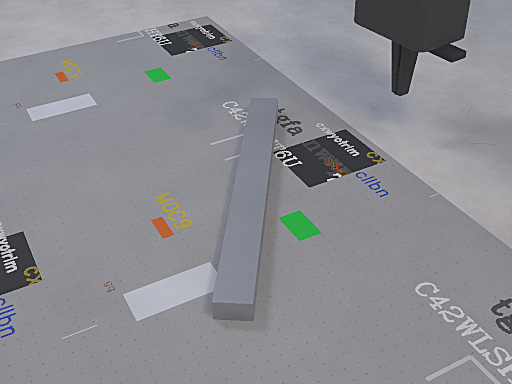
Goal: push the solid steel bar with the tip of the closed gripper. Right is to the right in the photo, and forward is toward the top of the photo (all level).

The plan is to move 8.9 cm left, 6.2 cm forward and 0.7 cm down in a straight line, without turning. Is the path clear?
Yes
